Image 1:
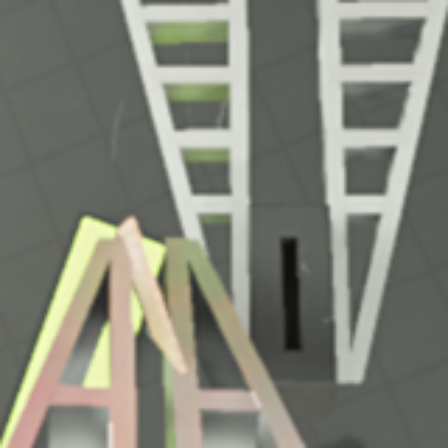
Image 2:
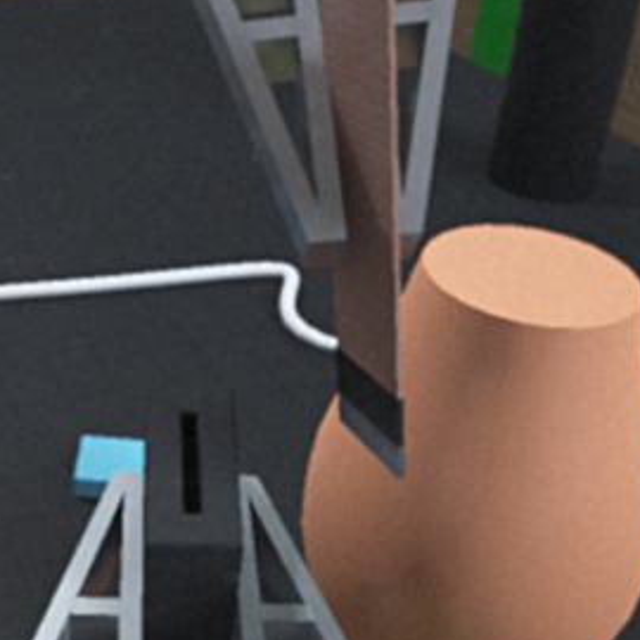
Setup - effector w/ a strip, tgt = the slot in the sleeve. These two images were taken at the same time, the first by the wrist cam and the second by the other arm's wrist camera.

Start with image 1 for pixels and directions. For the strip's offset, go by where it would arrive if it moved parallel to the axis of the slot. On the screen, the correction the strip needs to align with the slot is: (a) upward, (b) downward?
(b) downward

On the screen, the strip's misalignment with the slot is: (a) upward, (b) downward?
(a) upward

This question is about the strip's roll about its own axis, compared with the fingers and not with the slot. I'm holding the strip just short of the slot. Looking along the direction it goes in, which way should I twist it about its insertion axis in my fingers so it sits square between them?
Clockwise

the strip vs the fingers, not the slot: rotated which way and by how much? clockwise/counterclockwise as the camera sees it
counterclockwise, 20°

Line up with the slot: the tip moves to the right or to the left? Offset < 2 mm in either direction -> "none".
Right

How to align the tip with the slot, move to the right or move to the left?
Right

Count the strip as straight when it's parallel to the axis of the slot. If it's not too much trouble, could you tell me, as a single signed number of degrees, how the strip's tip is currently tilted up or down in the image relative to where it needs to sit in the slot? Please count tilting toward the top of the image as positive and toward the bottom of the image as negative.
+16°

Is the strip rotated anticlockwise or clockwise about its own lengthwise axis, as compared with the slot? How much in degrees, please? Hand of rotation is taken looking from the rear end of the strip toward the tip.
20° anticlockwise
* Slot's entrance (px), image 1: [291, 291]
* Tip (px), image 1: [134, 281]
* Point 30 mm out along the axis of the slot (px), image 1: [293, 221]
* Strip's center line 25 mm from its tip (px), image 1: [141, 285]
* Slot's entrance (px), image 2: [191, 460]
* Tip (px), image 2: [370, 447]
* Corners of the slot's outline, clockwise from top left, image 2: [181, 413], [198, 413], [202, 512], [183, 512]
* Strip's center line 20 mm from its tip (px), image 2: [364, 288]
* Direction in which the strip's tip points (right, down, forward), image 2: [0.13, 0.90, 0.42]
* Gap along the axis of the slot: 3.4 mm
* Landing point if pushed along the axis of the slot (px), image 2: [366, 466]
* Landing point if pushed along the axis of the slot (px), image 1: [136, 288]

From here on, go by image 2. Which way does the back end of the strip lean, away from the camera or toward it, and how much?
Away from the camera, 14 degrees.

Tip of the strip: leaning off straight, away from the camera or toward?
Toward
